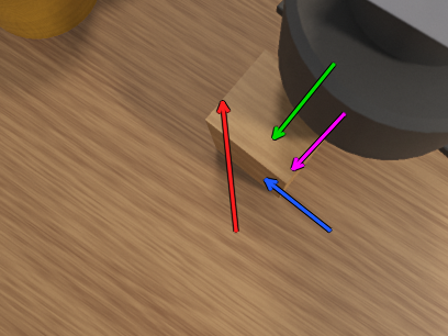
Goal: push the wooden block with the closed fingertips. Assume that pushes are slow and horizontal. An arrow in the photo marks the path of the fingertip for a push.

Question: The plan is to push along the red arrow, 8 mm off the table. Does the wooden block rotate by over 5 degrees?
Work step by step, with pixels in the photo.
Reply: The push goes from (236, 230) to (222, 102).
In the photo, it goes mostly up.
The center of mass is at (272, 131). Projected to the push's height, it's at (271, 141).
The push's line passes left of the center of mass.
Pushing up, left of the center of mass, turns it clockwise.
Answer: Yes.
